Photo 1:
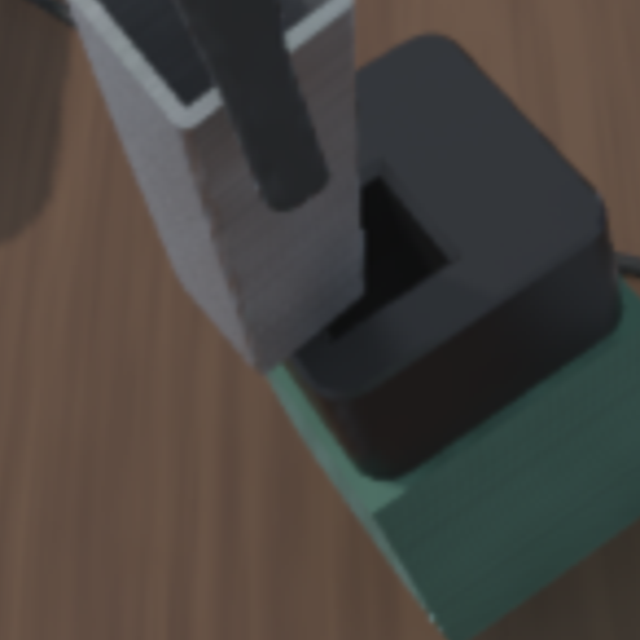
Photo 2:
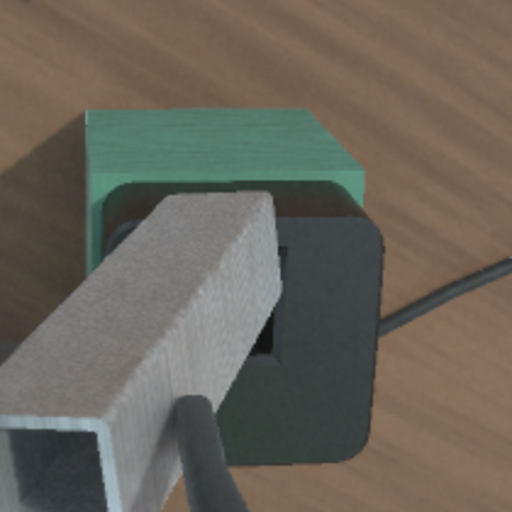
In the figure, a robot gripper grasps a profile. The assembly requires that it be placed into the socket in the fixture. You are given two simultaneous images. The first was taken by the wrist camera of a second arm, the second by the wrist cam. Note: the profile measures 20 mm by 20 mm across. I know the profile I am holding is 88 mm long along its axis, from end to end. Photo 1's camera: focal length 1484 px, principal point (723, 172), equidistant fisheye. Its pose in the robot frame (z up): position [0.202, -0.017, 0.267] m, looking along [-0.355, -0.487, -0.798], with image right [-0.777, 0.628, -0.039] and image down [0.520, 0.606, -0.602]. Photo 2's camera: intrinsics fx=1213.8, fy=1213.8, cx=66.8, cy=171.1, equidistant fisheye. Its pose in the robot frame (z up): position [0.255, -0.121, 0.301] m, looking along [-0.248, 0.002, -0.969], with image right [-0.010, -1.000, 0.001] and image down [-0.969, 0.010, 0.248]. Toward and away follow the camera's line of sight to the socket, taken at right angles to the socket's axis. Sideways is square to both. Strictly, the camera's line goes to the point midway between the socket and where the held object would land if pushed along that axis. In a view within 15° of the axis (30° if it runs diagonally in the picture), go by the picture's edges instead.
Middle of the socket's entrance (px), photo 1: (354, 247)
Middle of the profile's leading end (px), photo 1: (270, 282)
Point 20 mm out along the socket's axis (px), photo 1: (320, 165)
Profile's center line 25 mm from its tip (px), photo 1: (256, 224)
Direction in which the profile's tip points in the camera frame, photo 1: [-0.21, 0.36, 0.91]
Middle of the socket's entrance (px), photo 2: (221, 308)
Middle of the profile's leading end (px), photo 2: (223, 246)
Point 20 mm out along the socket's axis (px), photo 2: (235, 349)
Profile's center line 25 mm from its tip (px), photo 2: (185, 297)
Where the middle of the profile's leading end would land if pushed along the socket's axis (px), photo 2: (219, 238)
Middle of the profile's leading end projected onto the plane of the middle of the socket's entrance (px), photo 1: (279, 300)

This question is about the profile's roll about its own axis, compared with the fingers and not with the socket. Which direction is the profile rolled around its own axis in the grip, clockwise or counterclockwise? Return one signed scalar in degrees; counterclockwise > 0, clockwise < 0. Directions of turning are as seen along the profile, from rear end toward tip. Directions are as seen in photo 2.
+8

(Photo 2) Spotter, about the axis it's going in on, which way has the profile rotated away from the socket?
Counterclockwise

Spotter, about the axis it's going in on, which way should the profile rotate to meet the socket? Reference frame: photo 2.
Clockwise

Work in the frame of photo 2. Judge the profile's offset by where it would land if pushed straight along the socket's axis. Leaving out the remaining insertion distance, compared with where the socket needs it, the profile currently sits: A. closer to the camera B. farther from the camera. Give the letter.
A

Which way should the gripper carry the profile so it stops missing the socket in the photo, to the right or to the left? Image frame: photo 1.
It should carry it to the right.

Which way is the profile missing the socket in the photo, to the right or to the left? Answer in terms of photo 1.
It's missing it to the left.
